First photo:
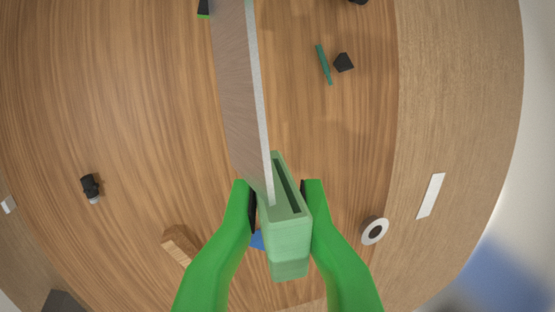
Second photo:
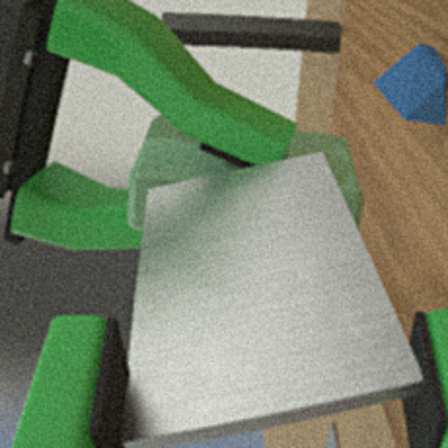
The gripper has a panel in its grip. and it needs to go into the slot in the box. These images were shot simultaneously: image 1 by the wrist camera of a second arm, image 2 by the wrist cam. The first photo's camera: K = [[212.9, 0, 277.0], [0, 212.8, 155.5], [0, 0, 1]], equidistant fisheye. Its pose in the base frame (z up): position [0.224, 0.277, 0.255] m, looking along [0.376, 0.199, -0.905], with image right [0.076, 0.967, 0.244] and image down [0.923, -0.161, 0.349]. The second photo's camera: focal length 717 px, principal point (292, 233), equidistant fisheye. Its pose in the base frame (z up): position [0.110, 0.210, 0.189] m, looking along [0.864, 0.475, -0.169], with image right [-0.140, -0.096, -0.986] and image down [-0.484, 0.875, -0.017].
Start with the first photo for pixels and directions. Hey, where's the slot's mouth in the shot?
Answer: (284, 180)
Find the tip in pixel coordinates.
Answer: (249, 181)
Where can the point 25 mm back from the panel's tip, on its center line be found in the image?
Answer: (240, 125)
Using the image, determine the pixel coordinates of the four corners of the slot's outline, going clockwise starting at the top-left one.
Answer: (272, 158), (277, 157), (301, 212), (293, 213)
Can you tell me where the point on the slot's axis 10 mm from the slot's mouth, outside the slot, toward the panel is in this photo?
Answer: (283, 161)
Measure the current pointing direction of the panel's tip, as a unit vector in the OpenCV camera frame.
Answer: [0.10, 0.91, 0.39]
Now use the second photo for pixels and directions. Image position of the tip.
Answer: (236, 175)
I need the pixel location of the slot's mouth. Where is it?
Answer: (229, 226)
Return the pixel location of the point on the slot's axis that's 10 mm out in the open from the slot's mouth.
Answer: (227, 246)
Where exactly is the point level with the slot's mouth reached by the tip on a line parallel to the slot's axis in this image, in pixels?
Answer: (236, 171)
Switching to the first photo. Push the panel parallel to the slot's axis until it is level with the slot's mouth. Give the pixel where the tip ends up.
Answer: (249, 185)
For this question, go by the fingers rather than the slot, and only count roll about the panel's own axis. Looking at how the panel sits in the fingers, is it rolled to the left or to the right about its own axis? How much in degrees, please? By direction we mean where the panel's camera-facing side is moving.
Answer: 10° right
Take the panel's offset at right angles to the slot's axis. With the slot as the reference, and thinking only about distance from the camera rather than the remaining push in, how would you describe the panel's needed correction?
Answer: Further from the camera
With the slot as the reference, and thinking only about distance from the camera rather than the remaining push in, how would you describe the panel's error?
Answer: Closer to the camera than the target
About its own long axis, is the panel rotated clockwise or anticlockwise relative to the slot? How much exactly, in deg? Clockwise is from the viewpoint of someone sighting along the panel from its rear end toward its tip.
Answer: 18° anticlockwise
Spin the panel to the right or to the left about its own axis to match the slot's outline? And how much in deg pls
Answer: 18° left
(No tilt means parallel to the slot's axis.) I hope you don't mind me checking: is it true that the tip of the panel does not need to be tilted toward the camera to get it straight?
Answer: Yes
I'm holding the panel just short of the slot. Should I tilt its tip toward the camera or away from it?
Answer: Away from the camera.
